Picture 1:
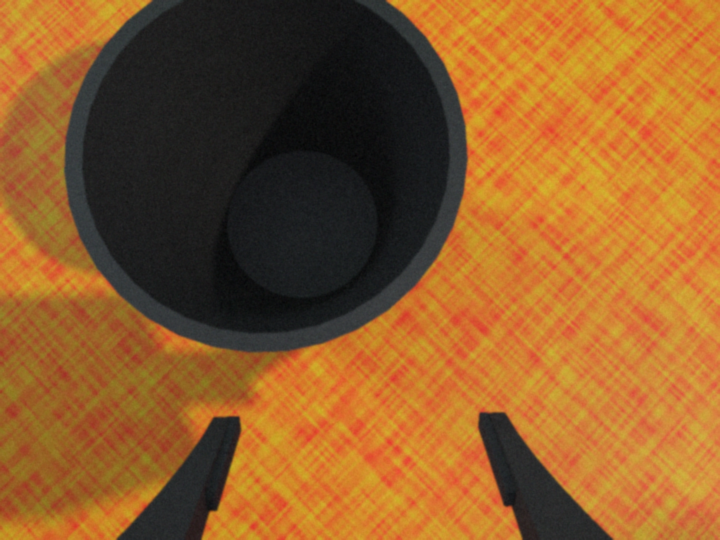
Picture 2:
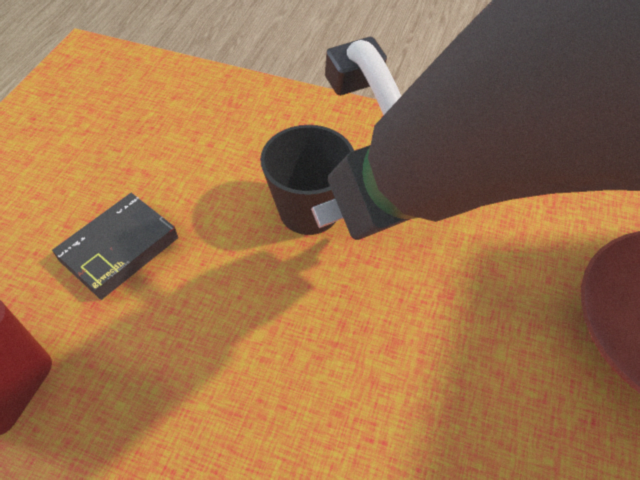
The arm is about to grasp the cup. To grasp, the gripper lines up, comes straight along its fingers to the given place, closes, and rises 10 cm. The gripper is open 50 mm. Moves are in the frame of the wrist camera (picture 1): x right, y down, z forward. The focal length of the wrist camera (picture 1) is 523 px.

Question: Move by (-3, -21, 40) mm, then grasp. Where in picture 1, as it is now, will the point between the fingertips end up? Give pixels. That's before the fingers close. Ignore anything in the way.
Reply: (349, 306)

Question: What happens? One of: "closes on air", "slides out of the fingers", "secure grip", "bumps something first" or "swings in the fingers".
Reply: bumps something first
